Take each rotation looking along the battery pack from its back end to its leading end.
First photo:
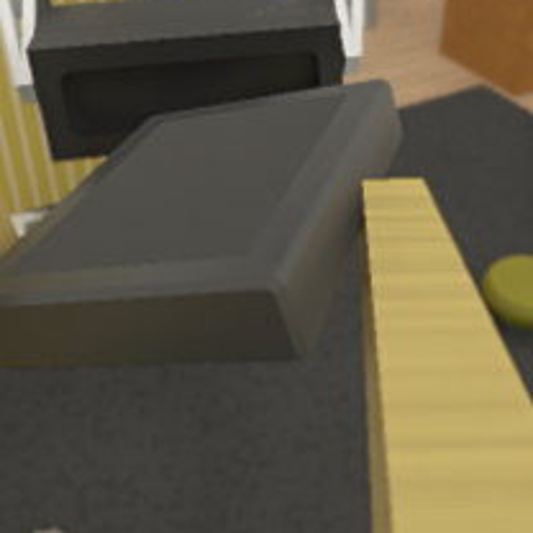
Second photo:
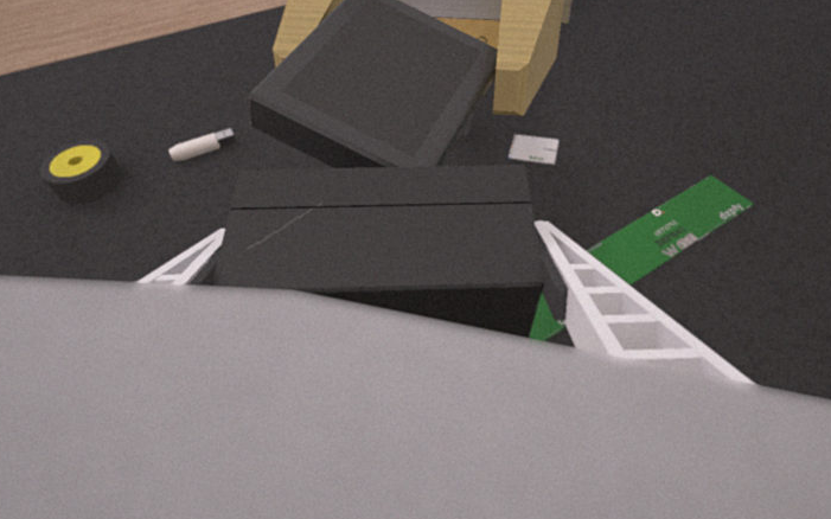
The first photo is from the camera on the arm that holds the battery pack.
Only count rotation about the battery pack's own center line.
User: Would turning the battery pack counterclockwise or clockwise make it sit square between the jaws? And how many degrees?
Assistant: clockwise, 15.7°

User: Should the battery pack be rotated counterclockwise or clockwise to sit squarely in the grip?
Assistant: clockwise
